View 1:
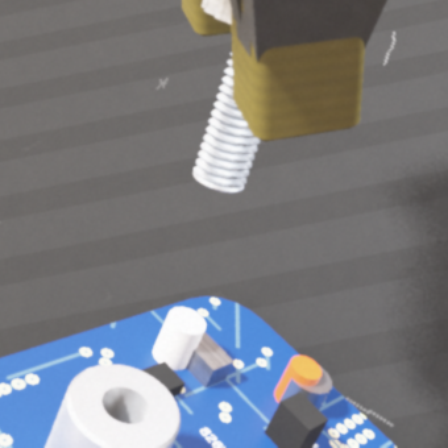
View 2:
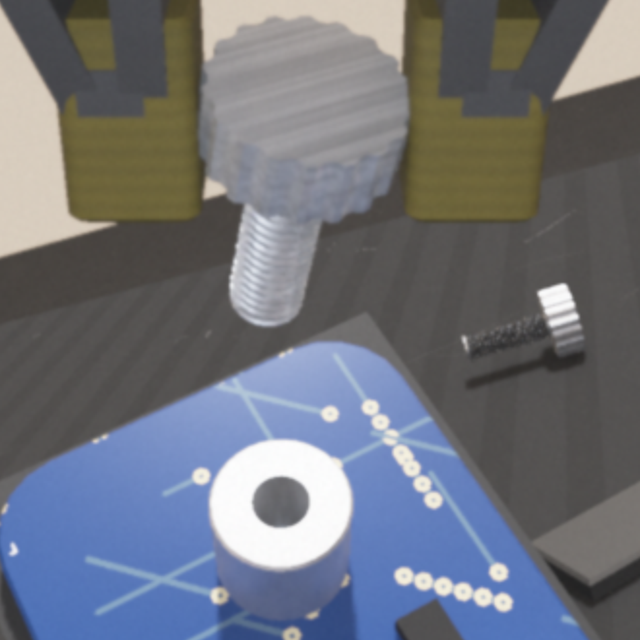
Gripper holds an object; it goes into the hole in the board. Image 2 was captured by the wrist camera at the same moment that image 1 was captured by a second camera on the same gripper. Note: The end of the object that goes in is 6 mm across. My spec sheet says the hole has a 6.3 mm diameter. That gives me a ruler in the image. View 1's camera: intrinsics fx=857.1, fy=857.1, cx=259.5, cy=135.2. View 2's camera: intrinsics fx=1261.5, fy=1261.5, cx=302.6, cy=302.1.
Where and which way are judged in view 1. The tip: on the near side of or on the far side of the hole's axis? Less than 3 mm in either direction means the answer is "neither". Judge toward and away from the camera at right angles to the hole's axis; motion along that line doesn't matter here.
neither
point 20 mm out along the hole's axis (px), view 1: x=179, y=281
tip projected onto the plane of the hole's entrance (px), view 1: x=119, y=409
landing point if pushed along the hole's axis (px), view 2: x=273, y=493

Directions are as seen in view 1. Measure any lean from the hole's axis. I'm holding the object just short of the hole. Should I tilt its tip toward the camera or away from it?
Away from the camera.

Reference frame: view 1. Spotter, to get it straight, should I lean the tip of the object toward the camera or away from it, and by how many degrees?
Away from the camera, 7°

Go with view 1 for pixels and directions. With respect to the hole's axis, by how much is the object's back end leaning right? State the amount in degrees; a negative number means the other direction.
-5

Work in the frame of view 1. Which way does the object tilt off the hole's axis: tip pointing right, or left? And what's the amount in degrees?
5° right
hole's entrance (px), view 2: x=280, y=501
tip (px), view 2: x=265, y=298
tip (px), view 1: x=217, y=181
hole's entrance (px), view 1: x=125, y=405
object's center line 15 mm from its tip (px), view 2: x=291, y=173
